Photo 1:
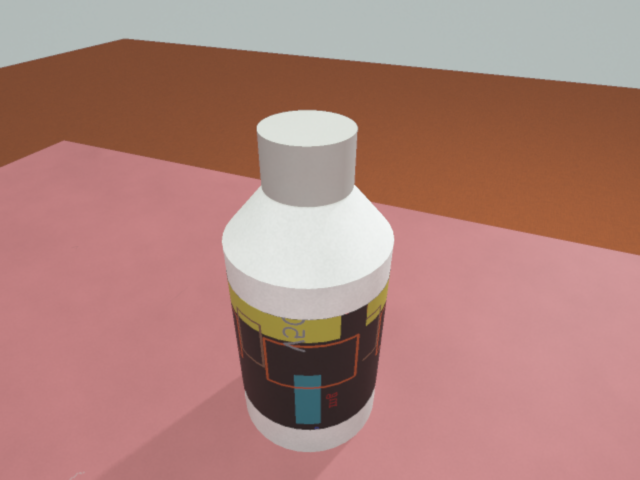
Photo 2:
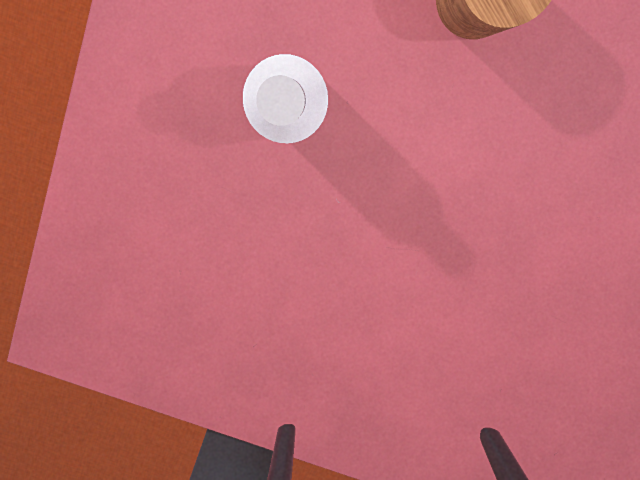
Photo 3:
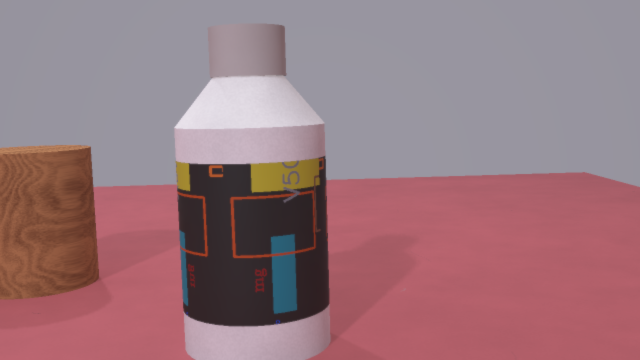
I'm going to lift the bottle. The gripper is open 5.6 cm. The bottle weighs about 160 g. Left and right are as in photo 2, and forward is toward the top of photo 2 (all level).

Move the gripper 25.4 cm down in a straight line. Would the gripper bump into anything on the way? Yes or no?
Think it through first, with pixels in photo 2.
Path of the gripper's tip: [387, 432] to [348, 220]
Height above the table: 28.3 cm to 2.9 cm
Nothing is in the way.
Answer: No
